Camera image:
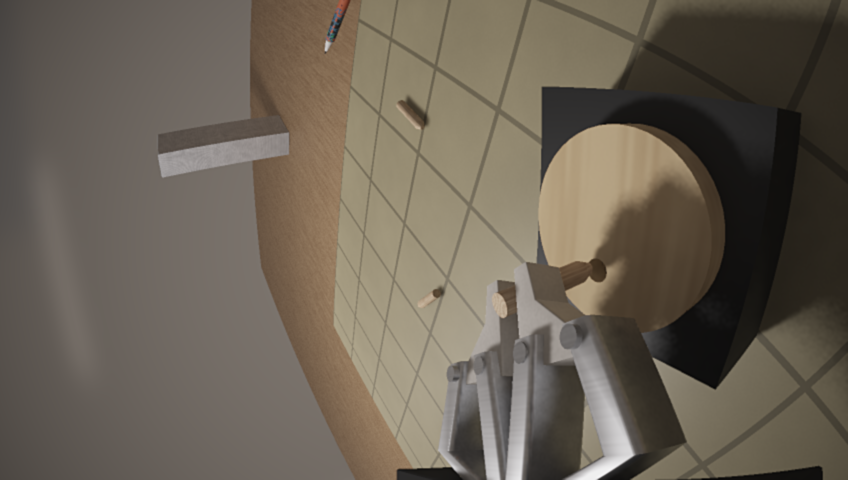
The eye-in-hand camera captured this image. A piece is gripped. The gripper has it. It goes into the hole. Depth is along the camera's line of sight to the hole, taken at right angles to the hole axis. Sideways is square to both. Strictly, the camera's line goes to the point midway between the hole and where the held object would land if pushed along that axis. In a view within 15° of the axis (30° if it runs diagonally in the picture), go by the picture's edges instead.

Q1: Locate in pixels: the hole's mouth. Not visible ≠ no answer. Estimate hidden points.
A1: [596, 270]

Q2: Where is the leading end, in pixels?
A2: [588, 267]

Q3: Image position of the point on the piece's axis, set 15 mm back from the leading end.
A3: [546, 285]

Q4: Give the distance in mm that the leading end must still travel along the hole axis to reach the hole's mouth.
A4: 1.9 mm

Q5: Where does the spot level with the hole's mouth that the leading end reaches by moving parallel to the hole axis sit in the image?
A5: [593, 266]

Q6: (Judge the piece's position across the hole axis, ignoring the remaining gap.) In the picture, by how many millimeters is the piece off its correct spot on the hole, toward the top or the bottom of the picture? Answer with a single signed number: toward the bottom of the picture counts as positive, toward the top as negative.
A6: -1.5 mm

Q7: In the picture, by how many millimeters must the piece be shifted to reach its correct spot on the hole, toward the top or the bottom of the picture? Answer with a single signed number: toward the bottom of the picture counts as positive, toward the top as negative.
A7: +1.5 mm

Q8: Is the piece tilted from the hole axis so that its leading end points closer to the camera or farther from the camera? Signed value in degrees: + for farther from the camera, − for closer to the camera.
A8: -8

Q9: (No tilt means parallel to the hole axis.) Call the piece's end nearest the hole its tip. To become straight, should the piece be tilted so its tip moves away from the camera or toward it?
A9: It should be tilted so its tip moves away from the camera.
